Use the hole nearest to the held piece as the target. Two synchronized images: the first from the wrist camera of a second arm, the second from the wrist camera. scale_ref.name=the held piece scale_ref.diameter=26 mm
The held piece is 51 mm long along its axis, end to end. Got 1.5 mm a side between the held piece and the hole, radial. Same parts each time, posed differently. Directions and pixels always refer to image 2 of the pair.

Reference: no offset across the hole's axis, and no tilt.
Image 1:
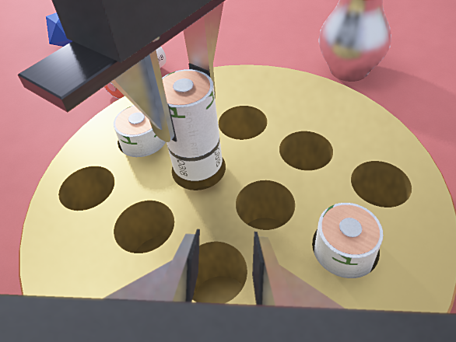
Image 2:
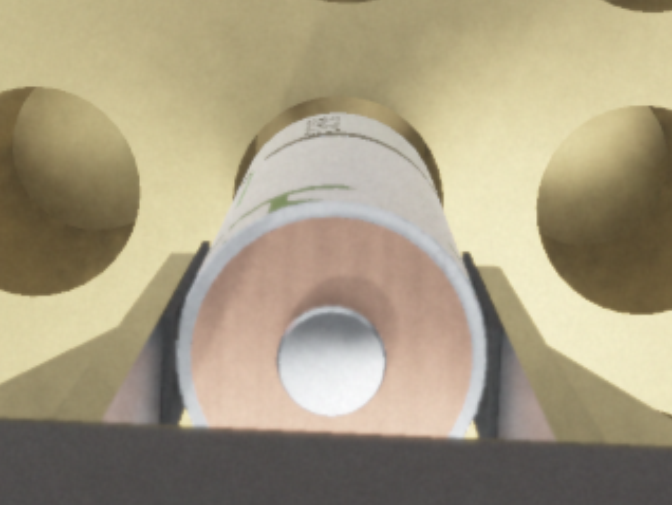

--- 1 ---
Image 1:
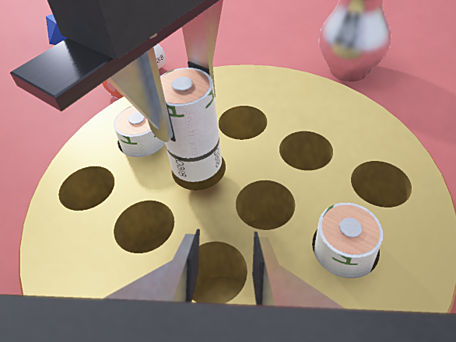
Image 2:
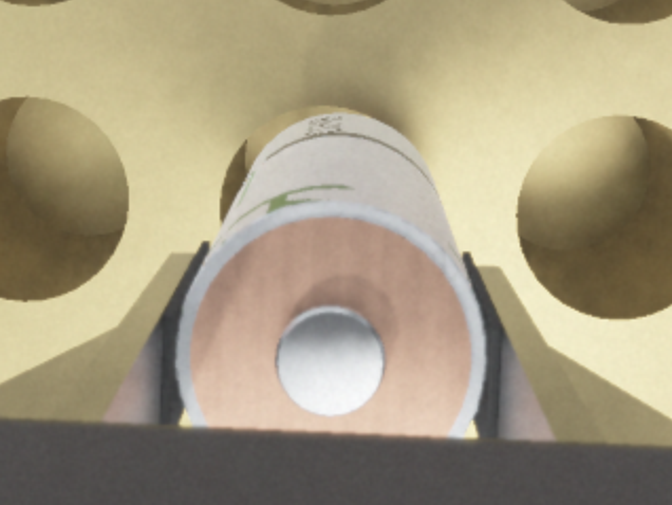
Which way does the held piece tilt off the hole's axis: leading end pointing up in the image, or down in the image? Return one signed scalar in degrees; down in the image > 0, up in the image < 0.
0.0
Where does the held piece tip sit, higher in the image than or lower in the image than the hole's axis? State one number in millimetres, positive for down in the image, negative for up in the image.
-1.8
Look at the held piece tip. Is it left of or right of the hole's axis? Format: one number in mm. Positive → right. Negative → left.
2.5
